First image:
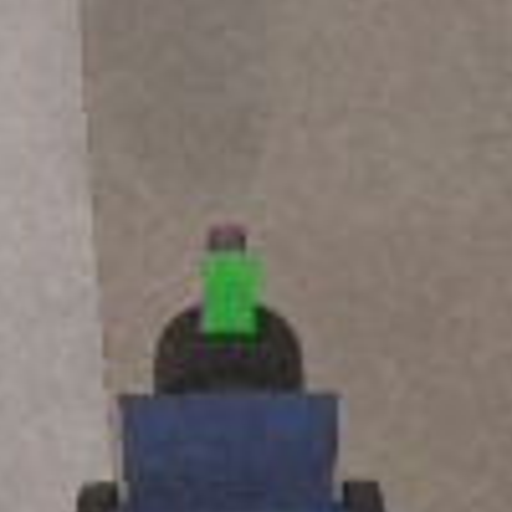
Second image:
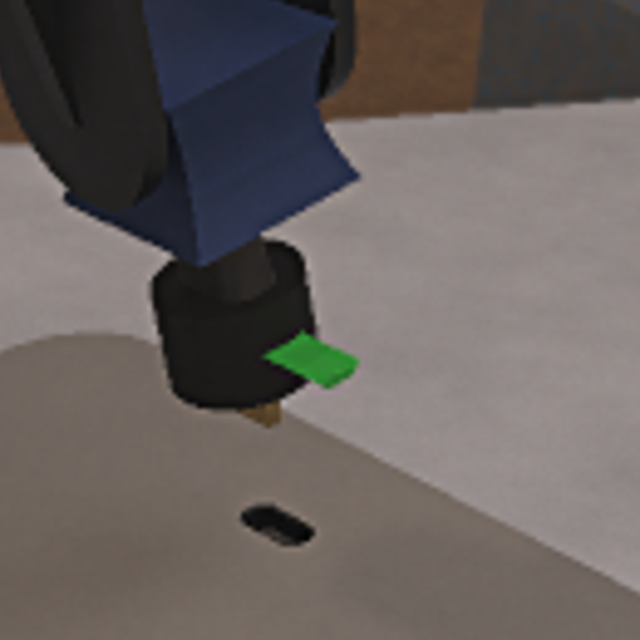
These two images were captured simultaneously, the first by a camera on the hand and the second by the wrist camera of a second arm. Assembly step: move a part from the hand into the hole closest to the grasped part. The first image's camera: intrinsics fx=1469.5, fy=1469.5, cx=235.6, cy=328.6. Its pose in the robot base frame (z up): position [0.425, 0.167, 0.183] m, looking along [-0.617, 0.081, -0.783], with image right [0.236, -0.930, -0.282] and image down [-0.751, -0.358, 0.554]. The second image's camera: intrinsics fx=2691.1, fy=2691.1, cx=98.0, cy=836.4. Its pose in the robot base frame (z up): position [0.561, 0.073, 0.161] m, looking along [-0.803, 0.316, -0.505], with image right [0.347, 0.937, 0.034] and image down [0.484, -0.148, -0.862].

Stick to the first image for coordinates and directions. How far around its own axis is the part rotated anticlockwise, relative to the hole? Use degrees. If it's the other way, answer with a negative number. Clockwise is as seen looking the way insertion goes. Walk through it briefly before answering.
Across its tip, its midline runs from [217, 332] to [238, 332]
Matched to the hole, that would run from [217, 332] to [238, 332]
So it's rolled about 0°
Final answer: 0
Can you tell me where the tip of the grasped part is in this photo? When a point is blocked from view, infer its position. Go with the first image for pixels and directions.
[228, 332]
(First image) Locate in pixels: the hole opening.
[227, 261]
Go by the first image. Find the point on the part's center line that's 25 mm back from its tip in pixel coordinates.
[230, 489]
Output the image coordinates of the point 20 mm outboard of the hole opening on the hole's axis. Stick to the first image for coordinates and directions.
[228, 367]
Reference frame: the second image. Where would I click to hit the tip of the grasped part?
[254, 412]
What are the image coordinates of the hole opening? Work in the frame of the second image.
[277, 525]
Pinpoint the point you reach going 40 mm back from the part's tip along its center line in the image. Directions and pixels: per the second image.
[179, 41]
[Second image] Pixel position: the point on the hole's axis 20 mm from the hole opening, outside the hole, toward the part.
[243, 359]
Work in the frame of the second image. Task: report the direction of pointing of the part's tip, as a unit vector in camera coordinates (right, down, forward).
[0.21, 0.75, 0.63]
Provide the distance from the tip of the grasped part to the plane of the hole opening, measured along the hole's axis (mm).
13.8 mm
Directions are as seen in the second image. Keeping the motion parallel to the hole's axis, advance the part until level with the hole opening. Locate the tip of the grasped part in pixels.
[277, 525]
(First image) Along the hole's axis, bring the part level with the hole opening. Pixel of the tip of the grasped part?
[227, 261]
